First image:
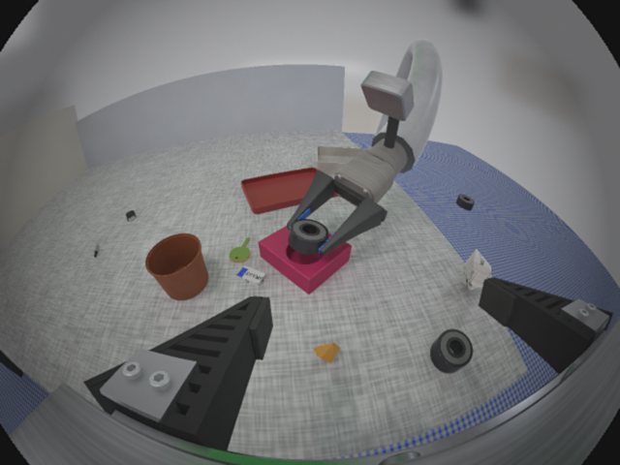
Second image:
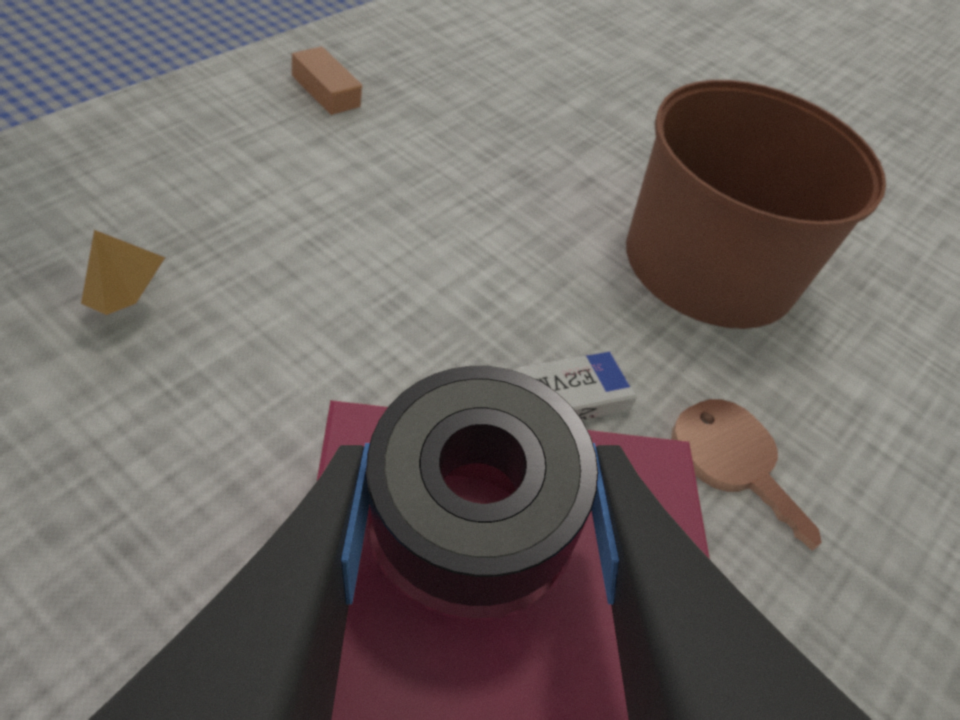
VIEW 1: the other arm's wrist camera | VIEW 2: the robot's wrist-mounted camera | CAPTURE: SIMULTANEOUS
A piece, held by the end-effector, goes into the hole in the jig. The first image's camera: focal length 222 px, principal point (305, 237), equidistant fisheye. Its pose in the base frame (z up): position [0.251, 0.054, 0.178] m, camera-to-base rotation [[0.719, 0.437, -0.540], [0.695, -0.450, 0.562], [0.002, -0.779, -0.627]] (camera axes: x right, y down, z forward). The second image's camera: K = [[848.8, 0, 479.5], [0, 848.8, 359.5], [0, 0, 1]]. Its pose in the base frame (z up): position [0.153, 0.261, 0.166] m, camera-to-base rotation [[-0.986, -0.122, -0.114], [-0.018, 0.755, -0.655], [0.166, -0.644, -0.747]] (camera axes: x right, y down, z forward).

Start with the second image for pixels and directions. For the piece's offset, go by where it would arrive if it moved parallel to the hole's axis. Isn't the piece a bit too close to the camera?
Yes
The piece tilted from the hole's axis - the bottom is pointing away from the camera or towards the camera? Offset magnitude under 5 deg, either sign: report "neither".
Away
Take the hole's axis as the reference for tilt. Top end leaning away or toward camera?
toward
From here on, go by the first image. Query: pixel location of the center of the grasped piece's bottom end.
(306, 241)
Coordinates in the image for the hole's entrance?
(304, 250)
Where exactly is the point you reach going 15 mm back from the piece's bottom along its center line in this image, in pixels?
(309, 229)
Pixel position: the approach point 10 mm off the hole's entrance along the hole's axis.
(304, 243)
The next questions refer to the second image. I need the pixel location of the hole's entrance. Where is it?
(471, 518)
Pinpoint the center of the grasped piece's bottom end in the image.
(477, 500)
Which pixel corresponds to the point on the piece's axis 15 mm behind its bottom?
(482, 463)
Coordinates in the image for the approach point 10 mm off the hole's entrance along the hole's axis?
(479, 491)
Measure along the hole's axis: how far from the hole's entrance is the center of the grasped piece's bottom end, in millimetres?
10.6 mm
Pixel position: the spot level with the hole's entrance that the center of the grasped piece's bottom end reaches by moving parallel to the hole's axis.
(468, 529)
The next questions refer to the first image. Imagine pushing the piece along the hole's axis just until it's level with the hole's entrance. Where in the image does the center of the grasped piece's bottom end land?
(306, 249)
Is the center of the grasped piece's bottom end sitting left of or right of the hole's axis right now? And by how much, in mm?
Right, 2.0 mm
